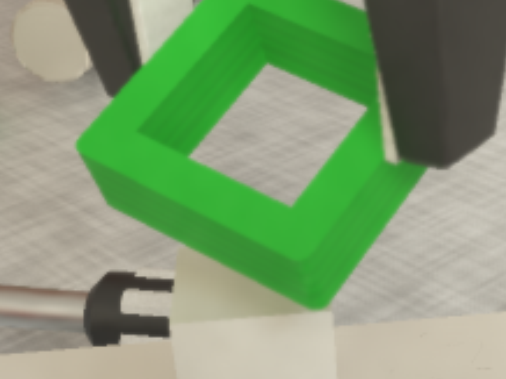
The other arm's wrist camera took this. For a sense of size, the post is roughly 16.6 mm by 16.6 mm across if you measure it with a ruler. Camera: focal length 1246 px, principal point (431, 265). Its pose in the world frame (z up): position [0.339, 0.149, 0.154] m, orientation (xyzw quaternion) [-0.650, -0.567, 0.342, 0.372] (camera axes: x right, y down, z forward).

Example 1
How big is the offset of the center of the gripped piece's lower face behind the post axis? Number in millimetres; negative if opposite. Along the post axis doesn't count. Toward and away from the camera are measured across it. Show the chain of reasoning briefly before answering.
Leading end at (287, 157), post at (251, 277)
Gap along the axis ≈ 15.0 mm
Pushed straight on, it lands at (298, 285)
Its miss has a component of 12.5 px toward the viewer
Scale that way ≈ 4.6 px/mm
Offset = 12.5 / 4.6 = 2.7 mm
Answer: -2.7
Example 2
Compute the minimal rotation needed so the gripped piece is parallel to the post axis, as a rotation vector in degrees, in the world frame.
[-8, -28, 0]
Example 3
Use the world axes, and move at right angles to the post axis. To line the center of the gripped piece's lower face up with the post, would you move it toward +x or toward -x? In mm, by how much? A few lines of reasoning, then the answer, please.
Move to the right ≈ -4.9 mm, along [-0.03, 1.00, 0.00]
Move away from the viewer ≈ 2.7 mm, along [-1.00, -0.03, 0.00]
x: -4.9 × -0.03 + 2.7 × -1.0 = -2.6 mm
Answer: -x, 2.6 mm
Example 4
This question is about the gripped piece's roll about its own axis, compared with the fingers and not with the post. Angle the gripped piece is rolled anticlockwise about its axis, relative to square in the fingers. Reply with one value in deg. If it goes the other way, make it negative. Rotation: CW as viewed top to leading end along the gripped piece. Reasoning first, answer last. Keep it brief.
Across its leading end, its midline runs from (206, 257) to (360, 64)
Square in the fingers, that would run from (215, 261) to (353, 61)
So it's rolled about 4° clockwise
Answer: -4
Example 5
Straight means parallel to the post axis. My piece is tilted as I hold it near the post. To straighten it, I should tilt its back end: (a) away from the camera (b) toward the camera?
a
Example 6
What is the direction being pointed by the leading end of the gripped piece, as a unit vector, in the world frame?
[-0.47, 0.14, -0.87]
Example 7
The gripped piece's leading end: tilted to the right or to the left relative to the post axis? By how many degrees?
Right, 9 degrees
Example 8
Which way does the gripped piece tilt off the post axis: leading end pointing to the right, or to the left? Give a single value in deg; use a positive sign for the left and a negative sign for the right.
-9
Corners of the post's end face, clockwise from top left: (177, 247), (324, 236), (332, 310), (169, 324)
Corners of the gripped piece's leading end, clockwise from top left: (258, 20), (471, 111), (321, 317), (101, 203)
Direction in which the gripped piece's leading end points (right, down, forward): [0.10, 0.52, 0.85]
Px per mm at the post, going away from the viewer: 4.5
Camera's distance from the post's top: 13.6 cm
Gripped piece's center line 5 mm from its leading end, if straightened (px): (283, 110)
